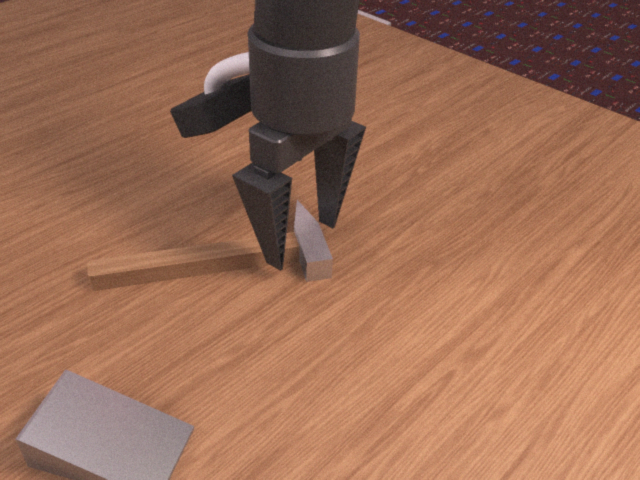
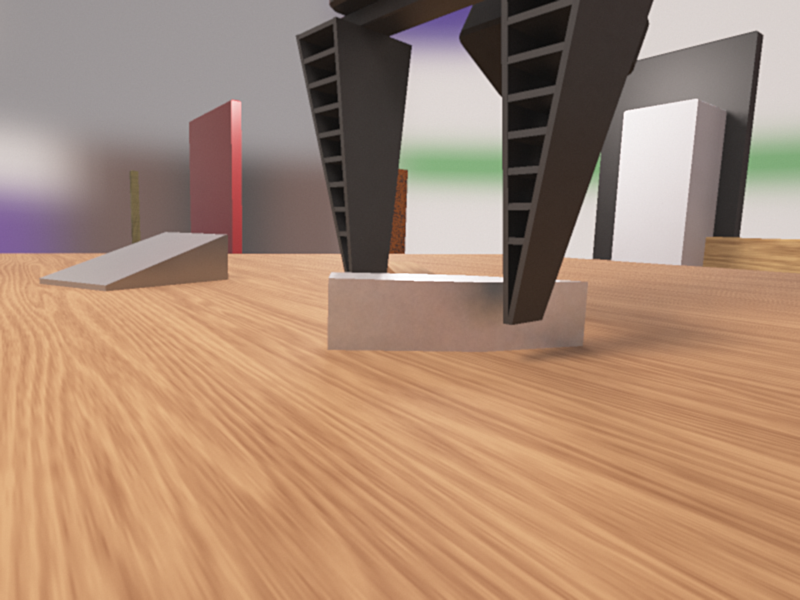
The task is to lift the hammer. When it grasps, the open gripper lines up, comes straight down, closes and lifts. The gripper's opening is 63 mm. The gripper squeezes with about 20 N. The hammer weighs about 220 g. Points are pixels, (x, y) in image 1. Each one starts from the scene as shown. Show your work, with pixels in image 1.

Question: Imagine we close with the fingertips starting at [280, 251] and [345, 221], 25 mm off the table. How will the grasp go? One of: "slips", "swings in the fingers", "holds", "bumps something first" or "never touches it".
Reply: Way in: clear.
Between the pads: nothing. They close 5 mm short of it.
Answer: never touches it

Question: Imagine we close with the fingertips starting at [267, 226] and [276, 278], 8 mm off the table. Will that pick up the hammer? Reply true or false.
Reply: Way in: clear.
The fingers overlap it by 8 mm from their tips.
Width at the pads: 19 mm
Once gripped, the pads press on it head-on.
Weight: about 220 g
Center of mass: [296, 246], 20 mm horizontally from the middle of where it's gripped
The pads can hold that.
Answer: true

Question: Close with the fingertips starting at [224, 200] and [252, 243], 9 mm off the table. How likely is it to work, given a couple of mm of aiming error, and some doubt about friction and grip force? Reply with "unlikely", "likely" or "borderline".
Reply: Way in: a finger hits the hammer at [251, 238].
Answer: unlikely

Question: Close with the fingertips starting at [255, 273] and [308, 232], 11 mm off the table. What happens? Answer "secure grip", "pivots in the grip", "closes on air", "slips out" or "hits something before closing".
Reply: Way in: a finger hits the hammer at [303, 219].
Answer: hits something before closing
